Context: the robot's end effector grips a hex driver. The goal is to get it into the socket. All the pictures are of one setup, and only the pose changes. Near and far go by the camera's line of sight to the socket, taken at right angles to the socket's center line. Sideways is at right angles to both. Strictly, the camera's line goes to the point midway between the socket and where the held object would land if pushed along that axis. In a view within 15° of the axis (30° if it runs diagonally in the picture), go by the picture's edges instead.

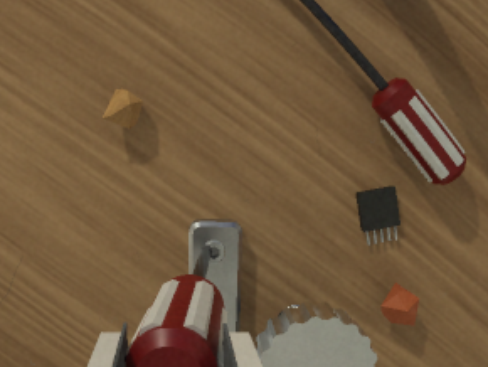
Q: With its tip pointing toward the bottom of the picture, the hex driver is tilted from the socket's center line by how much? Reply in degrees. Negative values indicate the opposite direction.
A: 0.3
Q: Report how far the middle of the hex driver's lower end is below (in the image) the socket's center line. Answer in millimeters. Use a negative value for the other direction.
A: -1.3
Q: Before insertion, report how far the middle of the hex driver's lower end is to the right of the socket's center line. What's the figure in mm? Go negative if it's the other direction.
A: -3.2
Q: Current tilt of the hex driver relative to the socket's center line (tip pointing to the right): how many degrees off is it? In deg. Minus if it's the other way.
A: 3.7
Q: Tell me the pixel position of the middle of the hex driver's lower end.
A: [206, 249]
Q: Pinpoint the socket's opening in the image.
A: [213, 252]

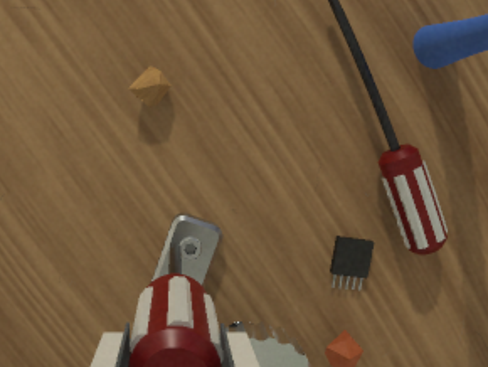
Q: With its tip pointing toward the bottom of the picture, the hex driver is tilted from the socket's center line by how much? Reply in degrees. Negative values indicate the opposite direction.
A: 0.0
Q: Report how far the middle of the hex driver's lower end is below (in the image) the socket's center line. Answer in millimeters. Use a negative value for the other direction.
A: -1.8
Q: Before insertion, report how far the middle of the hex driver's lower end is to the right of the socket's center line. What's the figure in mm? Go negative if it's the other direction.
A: -6.8
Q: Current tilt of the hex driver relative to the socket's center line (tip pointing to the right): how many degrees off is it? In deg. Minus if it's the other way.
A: 0.0
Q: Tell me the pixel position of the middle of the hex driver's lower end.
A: [175, 247]
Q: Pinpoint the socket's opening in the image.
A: [190, 249]

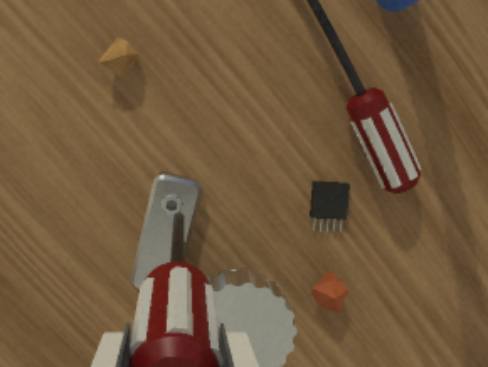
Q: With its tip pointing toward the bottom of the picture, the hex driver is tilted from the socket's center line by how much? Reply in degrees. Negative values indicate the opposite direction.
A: -2.0
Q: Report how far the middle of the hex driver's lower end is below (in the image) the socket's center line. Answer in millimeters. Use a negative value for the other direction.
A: -0.3
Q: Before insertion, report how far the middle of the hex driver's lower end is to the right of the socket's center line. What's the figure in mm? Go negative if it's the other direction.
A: 3.7
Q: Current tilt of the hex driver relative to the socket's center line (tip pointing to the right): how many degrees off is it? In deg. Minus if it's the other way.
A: -0.4
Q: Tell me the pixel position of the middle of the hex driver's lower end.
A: [178, 217]
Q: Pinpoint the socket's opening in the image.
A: [171, 205]

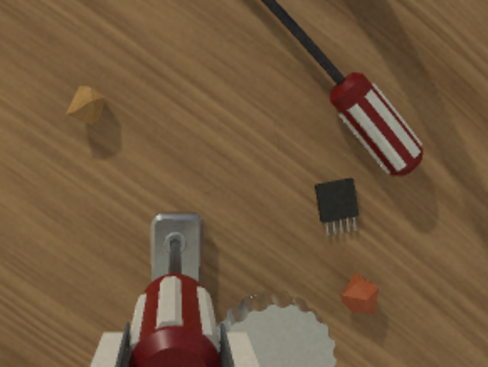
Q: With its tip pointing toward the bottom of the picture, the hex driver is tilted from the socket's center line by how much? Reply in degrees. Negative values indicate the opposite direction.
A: 0.0
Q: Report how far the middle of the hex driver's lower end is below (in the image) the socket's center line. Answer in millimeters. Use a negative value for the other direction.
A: 0.0
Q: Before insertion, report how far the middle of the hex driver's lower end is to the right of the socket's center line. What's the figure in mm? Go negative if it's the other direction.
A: 0.0
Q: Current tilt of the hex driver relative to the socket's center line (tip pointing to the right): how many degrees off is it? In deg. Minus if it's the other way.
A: 0.0
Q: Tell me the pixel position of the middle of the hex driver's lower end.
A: [175, 247]
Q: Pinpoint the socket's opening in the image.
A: [175, 244]

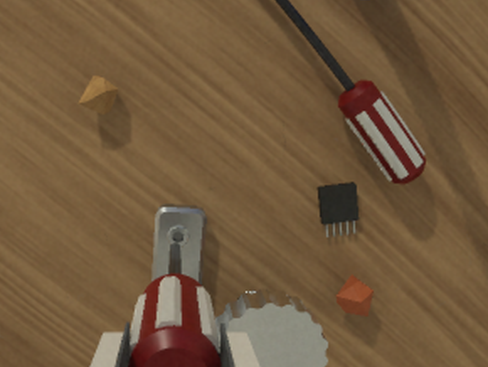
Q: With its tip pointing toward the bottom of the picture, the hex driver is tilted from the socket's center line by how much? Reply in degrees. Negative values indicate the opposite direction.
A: 1.8
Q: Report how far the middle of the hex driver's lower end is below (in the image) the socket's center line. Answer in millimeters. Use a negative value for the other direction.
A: 1.7
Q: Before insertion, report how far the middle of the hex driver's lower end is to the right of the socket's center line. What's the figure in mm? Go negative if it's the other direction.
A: -1.3
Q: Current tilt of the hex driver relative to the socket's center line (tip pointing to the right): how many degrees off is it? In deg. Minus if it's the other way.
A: -0.3
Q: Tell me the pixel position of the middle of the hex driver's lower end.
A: [175, 247]
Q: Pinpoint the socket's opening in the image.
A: [178, 237]

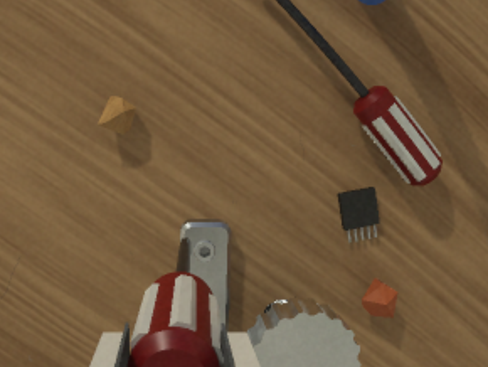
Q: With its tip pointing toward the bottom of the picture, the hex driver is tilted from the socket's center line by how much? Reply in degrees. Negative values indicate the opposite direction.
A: 0.0
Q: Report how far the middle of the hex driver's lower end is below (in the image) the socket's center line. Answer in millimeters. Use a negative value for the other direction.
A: -7.4
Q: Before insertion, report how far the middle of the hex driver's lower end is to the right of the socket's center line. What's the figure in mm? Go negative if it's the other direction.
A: -9.0
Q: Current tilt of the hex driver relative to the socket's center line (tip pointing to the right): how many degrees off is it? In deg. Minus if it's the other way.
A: 2.1
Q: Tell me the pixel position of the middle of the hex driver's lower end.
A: [185, 242]
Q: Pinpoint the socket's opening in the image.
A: [204, 251]

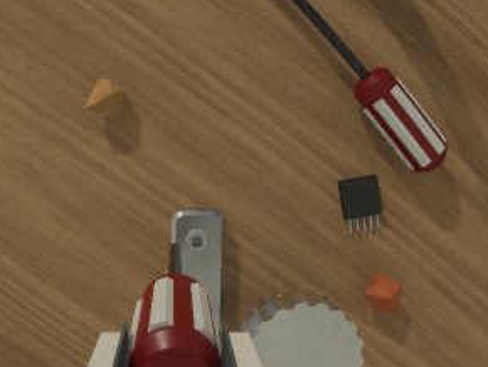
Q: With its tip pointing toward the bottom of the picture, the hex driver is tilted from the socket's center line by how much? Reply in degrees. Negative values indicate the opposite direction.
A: 0.0
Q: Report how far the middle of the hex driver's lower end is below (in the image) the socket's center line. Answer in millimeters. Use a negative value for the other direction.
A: 2.5
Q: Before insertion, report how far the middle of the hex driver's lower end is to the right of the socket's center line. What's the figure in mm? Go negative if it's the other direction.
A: -9.5
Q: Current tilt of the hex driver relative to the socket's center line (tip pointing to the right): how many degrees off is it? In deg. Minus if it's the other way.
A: 0.0
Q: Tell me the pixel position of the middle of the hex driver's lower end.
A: [175, 247]
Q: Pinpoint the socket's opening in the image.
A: [197, 241]

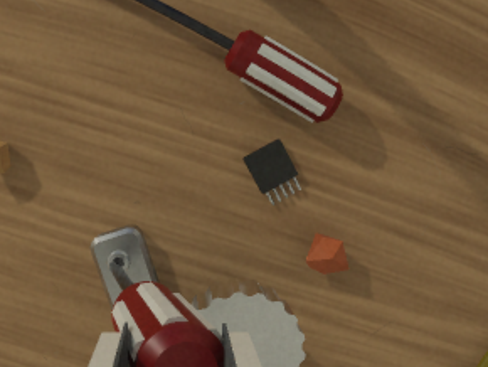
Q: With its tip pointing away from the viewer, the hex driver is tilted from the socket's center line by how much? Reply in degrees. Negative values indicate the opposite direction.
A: 8.6
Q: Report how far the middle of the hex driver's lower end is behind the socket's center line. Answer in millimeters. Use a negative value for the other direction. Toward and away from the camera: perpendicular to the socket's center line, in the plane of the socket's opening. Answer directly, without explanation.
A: 1.7
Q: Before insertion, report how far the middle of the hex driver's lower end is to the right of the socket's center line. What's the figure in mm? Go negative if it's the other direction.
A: -1.2
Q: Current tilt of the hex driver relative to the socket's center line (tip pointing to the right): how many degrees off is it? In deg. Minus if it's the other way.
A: -10.0
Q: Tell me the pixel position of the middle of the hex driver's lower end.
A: [114, 266]
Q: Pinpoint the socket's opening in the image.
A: [118, 263]
